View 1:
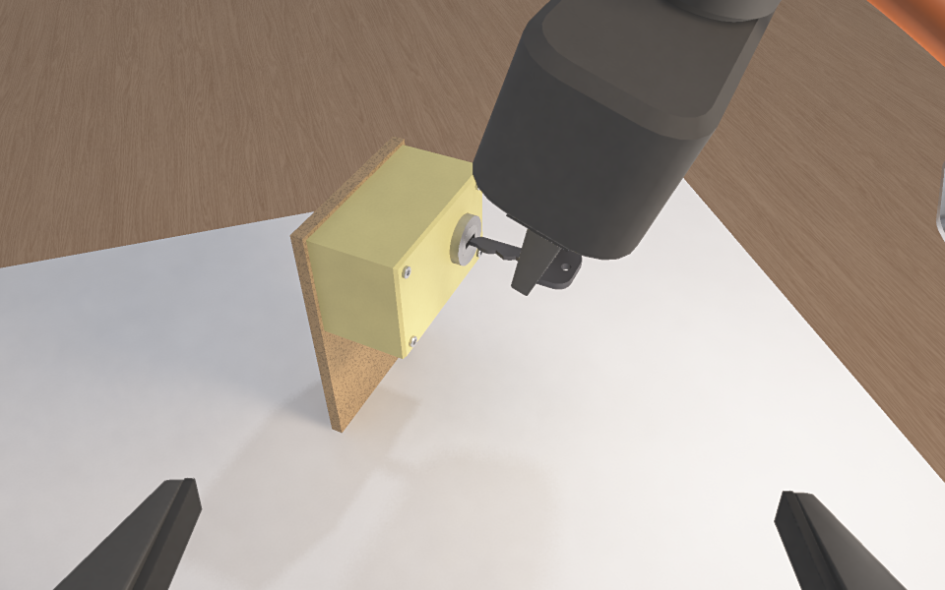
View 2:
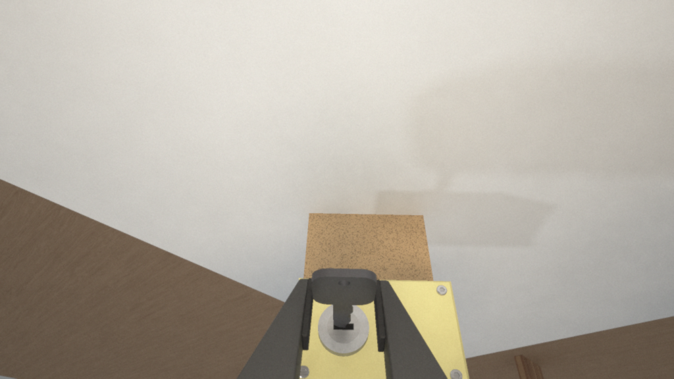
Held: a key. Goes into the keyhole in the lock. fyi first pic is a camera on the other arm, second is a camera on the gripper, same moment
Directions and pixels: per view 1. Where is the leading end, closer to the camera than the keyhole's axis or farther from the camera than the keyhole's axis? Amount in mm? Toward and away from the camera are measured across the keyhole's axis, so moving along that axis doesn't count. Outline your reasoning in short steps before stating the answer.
View 1: leading end at [470, 241], keyhole at [470, 241]
View 2: leading end at [342, 325], keyhole at [343, 326]
Let g be the gap along the axis, d the offset away from view 1's camera, and s the offset downward in view 1
s ≈ 0.2 mm
In view 1 it looks 0.4 mm out along the axis: 0.94 g + 0.35 d = 0.4
In view 2 it looks -0.4 mm across the axis (right is positive): -0.76 d + 0.65 s = -0.4
Solving: g = 0.2 mm, d = 0.7 mm
Answer: Farther, 0.7 mm
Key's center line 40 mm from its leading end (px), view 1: [563, 269]
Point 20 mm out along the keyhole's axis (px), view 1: [515, 254]
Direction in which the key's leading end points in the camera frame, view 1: [-0.90, -0.29, 0.33]
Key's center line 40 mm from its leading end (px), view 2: [344, 280]
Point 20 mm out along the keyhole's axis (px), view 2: [344, 306]
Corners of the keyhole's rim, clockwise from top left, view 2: [333, 323], [353, 323], [353, 330], [333, 329]
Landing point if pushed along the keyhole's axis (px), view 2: [342, 325]
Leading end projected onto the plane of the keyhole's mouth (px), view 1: [470, 241]
